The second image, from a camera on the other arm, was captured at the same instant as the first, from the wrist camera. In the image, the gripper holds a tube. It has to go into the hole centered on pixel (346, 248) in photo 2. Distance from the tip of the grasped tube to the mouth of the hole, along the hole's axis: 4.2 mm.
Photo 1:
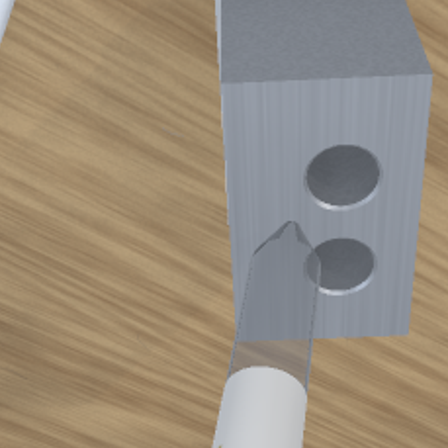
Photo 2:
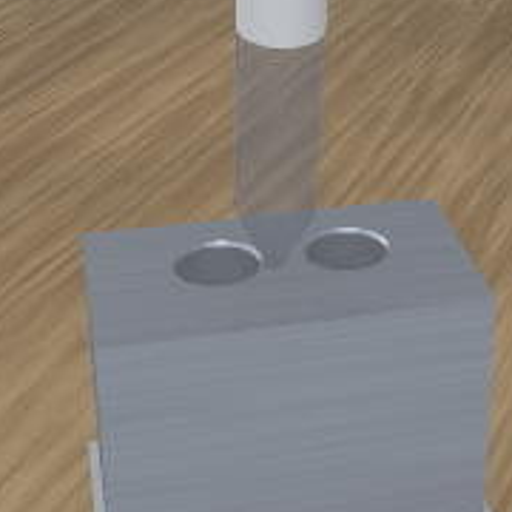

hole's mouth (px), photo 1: (340, 267)
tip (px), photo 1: (291, 227)
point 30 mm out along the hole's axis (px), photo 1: (358, 386)
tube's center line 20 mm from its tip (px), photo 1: (279, 305)
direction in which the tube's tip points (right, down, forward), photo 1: [0.15, -0.62, 0.77]
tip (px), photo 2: (274, 262)
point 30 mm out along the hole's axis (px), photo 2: (347, 68)
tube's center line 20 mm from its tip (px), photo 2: (277, 147)
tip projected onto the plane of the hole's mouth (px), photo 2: (274, 287)
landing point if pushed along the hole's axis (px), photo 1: (290, 213)
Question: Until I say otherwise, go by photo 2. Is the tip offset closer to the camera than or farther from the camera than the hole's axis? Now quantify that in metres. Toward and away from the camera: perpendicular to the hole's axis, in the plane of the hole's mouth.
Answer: 0.011 m closer
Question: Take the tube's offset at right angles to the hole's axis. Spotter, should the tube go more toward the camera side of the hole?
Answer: No
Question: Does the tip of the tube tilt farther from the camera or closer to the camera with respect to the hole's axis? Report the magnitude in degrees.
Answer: 8.4 degrees farther
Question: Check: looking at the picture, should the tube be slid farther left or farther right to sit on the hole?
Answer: Farther right
